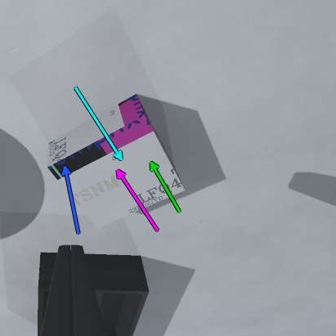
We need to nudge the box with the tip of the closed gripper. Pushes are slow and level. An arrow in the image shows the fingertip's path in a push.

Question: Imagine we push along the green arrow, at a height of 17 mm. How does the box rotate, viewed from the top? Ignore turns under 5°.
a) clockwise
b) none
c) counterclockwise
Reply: c
